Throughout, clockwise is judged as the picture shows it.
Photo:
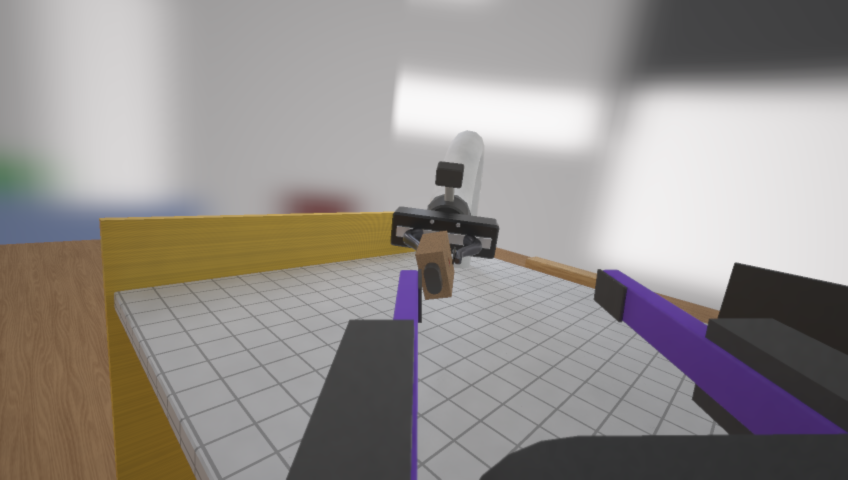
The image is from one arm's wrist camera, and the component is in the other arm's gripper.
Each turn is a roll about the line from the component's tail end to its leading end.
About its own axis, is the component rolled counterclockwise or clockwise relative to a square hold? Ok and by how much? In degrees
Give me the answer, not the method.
17° counterclockwise

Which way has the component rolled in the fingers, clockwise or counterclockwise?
counterclockwise
